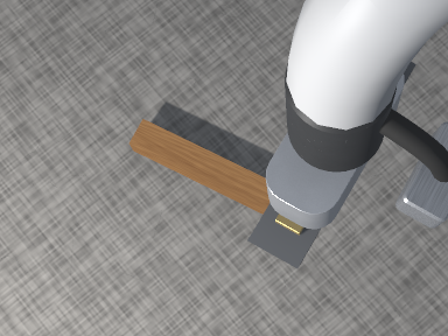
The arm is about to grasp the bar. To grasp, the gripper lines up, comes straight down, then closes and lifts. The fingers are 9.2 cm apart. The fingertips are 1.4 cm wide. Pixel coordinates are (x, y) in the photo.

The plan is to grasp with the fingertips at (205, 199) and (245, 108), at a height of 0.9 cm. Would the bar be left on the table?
No
